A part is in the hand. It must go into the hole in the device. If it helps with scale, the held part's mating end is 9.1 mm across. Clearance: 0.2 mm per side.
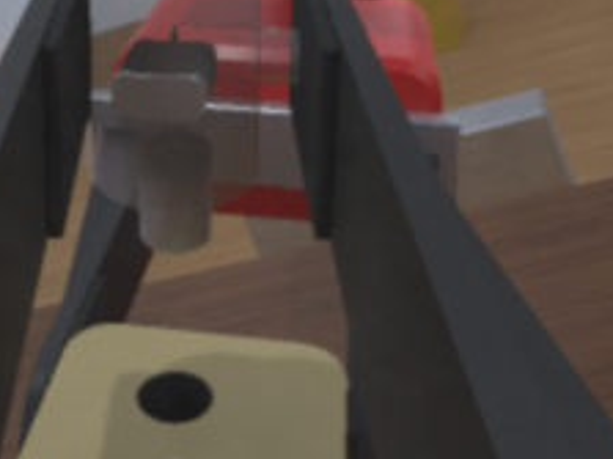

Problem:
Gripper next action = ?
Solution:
It's lined up and straight, so guide it straight in.
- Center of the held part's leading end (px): (175, 234)
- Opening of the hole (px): (174, 396)
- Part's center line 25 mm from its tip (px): (173, 49)
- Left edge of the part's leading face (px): (141, 235)
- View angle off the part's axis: 59 degrees
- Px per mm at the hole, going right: 7.6
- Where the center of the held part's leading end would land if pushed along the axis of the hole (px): (175, 396)
